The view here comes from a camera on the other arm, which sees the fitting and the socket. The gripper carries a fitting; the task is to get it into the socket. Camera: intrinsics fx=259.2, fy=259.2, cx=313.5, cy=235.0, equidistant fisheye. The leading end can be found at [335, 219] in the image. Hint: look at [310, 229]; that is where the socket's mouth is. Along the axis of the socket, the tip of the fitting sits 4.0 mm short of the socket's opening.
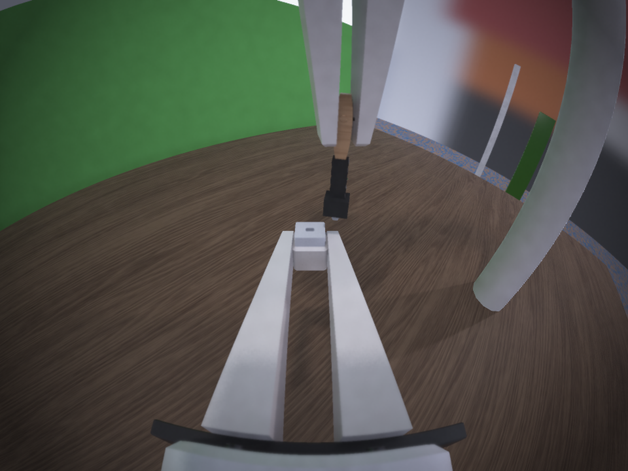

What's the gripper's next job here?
Twist the fitting 9° counterclockwise, as seen from its back end. Shift the fitting 13 mm left and 4 mm towards the camera. Then slide it straight in.

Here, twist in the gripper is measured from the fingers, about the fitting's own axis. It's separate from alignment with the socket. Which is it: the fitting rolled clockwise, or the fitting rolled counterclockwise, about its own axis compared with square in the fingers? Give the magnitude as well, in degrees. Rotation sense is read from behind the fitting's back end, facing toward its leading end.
Unclear from this view: probably between 25° clockwise and 25° counterclockwise. A closer look or another angle would help.

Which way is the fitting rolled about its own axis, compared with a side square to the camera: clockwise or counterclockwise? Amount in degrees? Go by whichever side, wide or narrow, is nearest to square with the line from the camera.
Can't tell exactly from this view: somewhere between 30° clockwise and 21° counterclockwise. I'd look again from closer, or from another side.
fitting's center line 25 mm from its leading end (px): [339, 177]
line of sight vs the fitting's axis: 55°
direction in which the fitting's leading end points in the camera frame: [-0.03, 0.78, 0.63]
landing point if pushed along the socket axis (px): [334, 225]
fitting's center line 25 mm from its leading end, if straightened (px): [337, 176]
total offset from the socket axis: 14 mm
